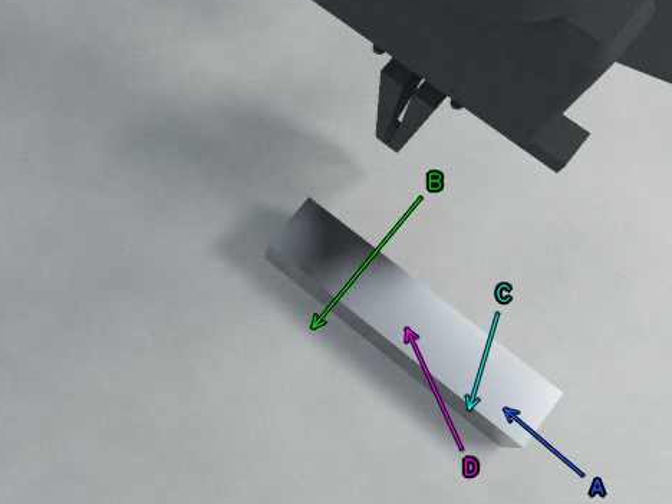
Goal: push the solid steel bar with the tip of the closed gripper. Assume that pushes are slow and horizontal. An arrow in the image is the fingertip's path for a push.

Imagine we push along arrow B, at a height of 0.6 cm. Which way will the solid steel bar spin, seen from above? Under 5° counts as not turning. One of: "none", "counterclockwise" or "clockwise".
counterclockwise
